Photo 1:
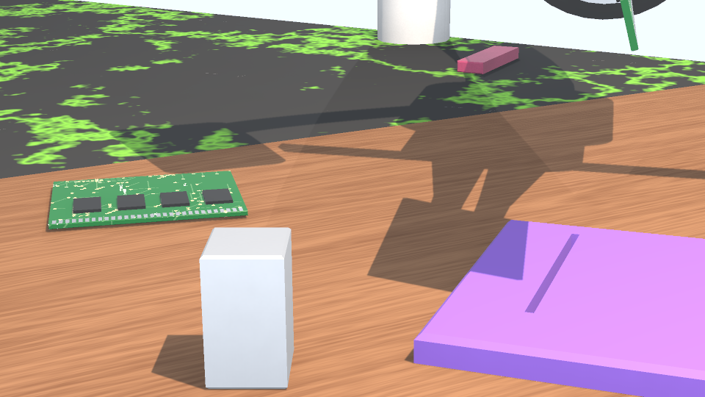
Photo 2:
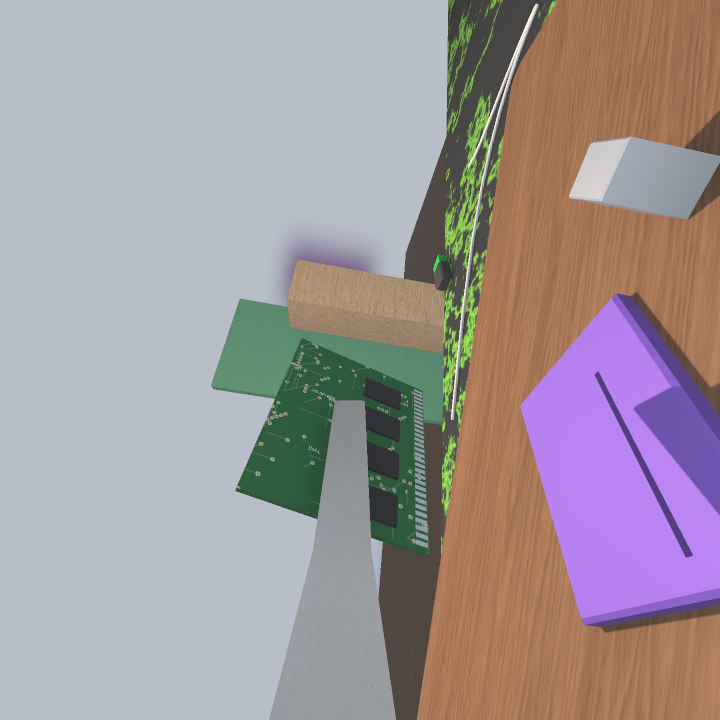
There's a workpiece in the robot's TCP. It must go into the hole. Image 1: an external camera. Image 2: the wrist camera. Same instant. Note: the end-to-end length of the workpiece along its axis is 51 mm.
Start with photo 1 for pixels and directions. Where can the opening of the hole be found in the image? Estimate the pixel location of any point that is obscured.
x=554, y=269
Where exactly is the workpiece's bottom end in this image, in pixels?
x=631, y=22
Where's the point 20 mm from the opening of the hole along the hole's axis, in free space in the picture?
x=557, y=195
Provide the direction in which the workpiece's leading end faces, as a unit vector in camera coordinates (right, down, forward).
[0.28, 0.92, 0.28]
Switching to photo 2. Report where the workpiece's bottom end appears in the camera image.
x=424, y=456
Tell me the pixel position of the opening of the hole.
x=634, y=447
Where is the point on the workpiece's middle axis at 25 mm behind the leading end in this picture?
x=354, y=428
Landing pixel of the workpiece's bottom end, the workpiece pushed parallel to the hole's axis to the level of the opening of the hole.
x=609, y=484
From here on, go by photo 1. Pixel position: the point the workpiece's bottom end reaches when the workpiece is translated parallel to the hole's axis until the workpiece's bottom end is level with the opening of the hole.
x=616, y=269
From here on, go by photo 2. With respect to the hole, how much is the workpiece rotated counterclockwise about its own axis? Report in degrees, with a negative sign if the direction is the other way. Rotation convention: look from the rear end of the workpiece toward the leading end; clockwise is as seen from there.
8
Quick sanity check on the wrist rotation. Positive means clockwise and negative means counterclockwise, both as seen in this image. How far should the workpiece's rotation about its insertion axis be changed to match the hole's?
8°
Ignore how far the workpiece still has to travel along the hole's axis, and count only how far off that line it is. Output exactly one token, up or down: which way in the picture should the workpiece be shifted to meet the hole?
up
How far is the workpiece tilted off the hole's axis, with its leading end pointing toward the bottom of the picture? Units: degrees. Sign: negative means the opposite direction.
13
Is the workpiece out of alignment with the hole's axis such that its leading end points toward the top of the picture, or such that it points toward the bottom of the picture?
down
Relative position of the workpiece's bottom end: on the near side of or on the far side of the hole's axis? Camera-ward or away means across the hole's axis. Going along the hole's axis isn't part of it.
far side
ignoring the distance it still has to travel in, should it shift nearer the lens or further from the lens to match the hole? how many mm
nearer the lens, 10 mm
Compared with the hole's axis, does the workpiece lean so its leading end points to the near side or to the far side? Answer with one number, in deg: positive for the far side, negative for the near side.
9
